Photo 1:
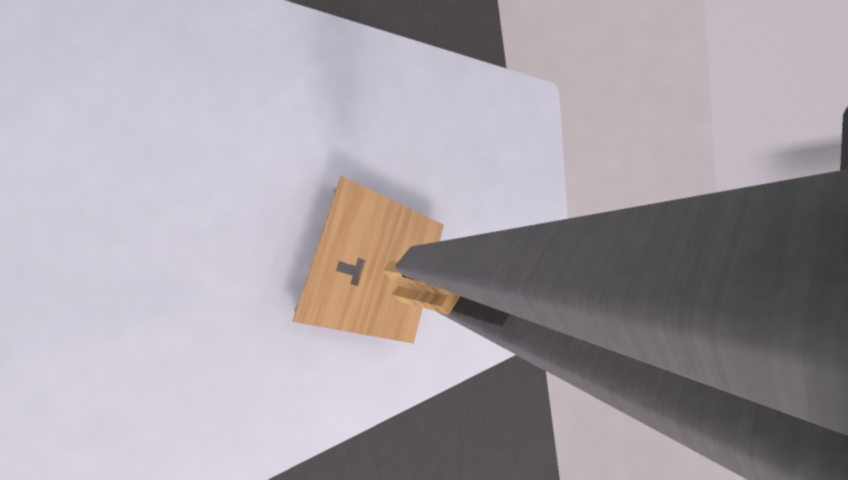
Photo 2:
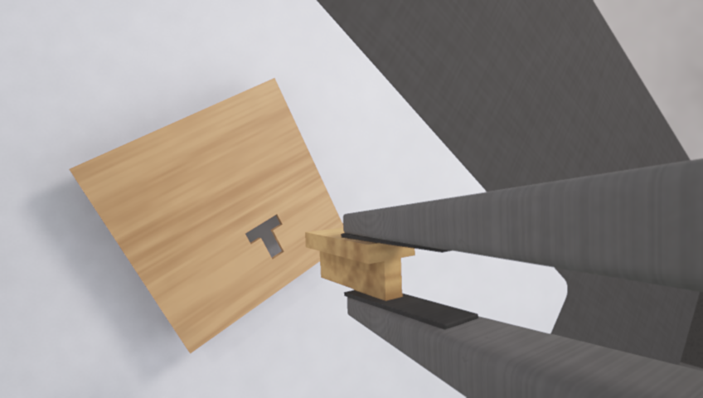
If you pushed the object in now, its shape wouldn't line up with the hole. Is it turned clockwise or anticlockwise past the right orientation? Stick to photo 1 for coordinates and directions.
It's turned clockwise past it.
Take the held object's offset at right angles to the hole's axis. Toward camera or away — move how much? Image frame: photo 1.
1.3 mm toward the camera.
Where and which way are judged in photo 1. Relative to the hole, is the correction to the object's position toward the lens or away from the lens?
Toward the lens
